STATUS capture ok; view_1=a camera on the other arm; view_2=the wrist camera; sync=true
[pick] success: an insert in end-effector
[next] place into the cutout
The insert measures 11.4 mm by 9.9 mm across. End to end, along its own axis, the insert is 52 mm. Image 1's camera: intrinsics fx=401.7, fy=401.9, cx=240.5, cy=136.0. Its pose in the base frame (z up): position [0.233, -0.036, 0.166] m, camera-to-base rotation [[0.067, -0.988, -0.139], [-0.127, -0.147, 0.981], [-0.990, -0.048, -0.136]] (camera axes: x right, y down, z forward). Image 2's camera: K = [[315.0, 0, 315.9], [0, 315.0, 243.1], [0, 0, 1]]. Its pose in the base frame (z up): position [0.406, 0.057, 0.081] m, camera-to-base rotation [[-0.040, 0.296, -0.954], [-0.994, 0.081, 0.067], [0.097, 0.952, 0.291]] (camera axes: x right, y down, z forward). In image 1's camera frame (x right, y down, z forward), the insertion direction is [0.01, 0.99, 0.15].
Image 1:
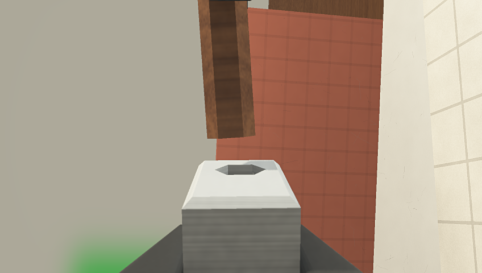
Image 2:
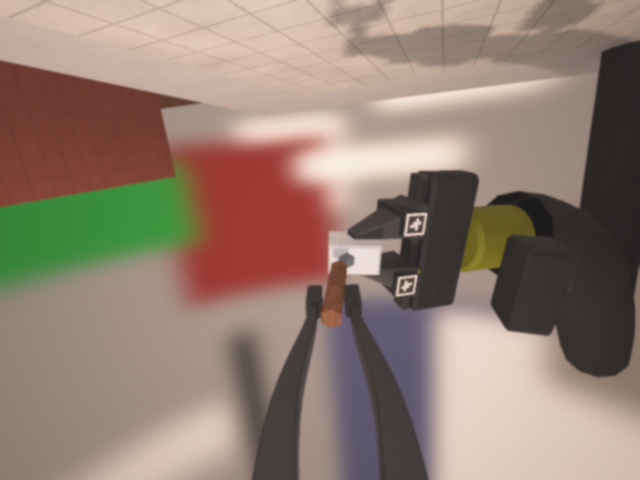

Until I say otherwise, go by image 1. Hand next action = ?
Swing the insert's rear end 3° right and 6° toward the camera, pivoting on its tip. Shift the insert 0.0020 m right and 0.0050 m toward the camera. Then guide it straight in.
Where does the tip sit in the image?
(231, 137)
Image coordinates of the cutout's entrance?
(240, 169)
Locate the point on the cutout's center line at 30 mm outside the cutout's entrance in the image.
(239, 33)
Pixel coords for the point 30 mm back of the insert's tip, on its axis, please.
(222, 8)
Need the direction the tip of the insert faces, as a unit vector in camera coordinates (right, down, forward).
[0.07, 1.00, 0.04]
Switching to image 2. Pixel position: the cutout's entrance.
(346, 260)
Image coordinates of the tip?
(339, 267)
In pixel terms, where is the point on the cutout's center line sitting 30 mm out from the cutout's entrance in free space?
(349, 282)
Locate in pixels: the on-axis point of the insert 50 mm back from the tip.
(331, 316)
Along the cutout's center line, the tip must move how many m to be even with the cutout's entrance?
0.0067 m
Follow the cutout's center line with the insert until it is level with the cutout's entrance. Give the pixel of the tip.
(338, 263)
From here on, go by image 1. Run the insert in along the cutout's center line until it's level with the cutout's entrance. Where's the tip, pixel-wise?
(231, 164)
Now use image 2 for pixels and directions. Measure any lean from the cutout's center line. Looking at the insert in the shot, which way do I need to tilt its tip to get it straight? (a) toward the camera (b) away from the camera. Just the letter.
b
